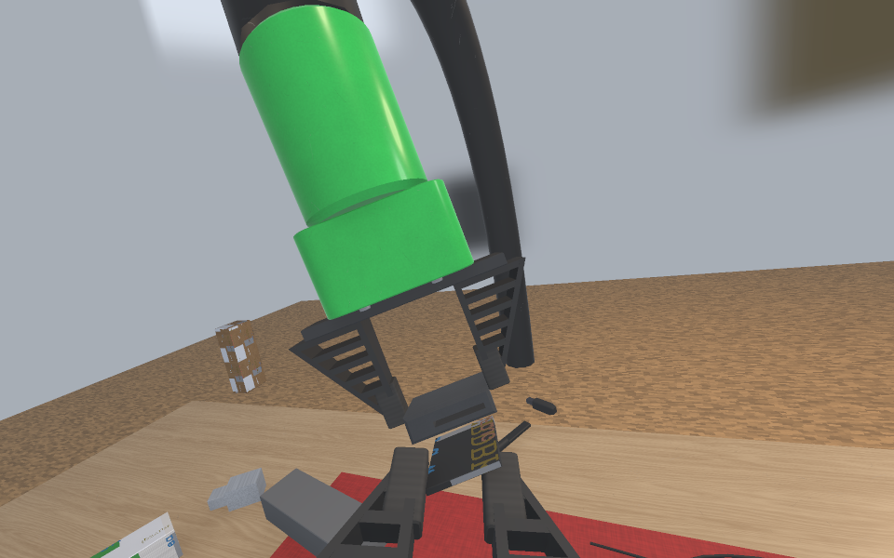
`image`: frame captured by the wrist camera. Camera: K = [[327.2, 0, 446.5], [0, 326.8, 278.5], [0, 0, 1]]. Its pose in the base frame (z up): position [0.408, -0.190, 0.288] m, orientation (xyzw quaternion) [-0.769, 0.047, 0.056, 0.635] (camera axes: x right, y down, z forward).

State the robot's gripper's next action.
Swing the grasped SD card's rear end 4 deg toward the viewer, pivoting on its leading end. Turn it 2 deg clockwise, as seen from its rear end. Move the grasped SD card 2.2 mm to the left and 0.9 mm away from the viewer. Then guide it straight in.
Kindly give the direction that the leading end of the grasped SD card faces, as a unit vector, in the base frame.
[0.04, 0.98, -0.21]
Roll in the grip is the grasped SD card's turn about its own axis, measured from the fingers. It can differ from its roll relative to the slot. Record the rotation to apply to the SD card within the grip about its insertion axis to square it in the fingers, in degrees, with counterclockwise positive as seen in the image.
-25°
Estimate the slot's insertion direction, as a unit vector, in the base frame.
[0.00, 0.96, -0.27]
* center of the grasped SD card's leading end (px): (464, 429)
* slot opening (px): (459, 415)
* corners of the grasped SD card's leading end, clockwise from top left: (435, 438), (492, 415), (494, 420), (437, 443)
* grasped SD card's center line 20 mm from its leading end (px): (463, 456)
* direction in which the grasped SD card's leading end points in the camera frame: [0.07, 0.01, 1.00]
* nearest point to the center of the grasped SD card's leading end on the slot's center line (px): (459, 431)
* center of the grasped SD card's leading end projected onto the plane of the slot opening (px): (464, 412)
